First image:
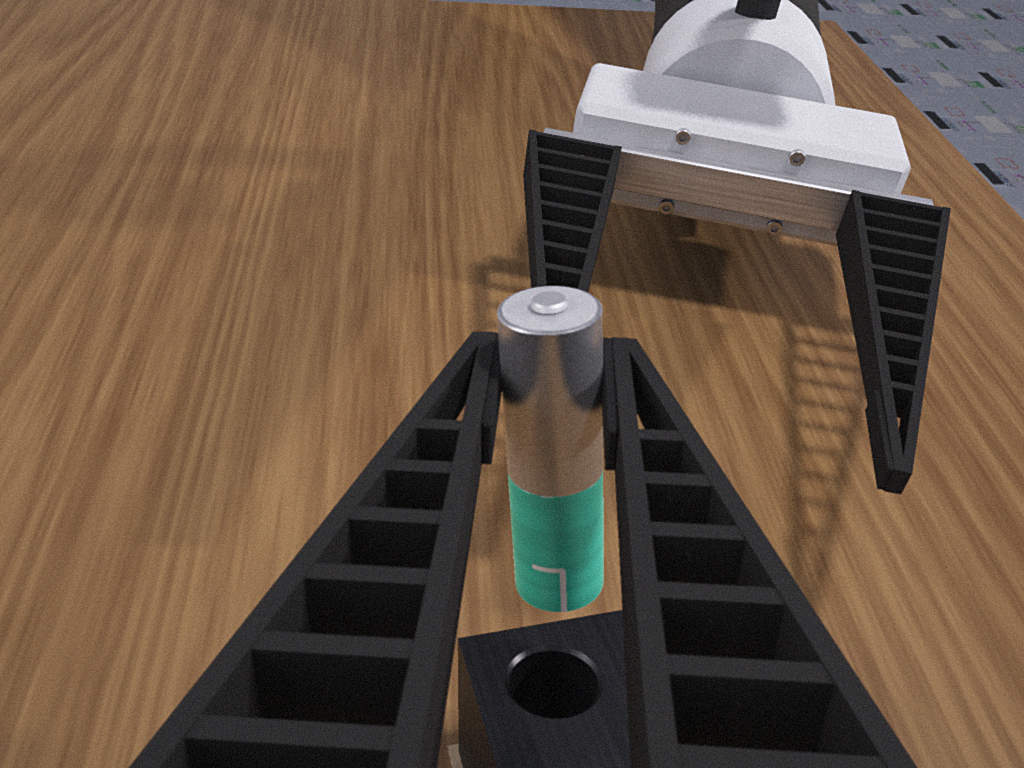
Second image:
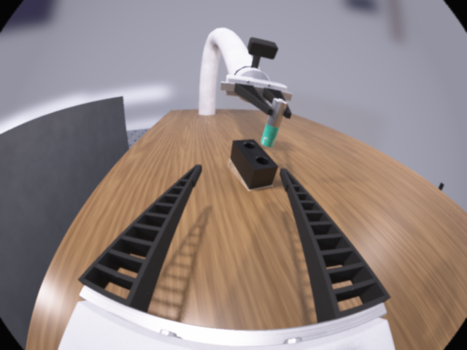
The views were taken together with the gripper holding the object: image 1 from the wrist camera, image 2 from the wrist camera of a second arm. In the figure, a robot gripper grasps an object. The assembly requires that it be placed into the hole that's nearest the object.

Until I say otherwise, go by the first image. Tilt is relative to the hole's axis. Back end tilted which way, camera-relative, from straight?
Toward the camera.
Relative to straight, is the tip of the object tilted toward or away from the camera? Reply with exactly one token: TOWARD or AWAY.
AWAY
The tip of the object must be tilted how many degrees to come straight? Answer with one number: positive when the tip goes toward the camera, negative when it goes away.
+4°
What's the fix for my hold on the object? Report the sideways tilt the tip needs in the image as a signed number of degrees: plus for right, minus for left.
-4°
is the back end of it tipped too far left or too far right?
left
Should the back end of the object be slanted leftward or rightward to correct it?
It should be slanted rightward.
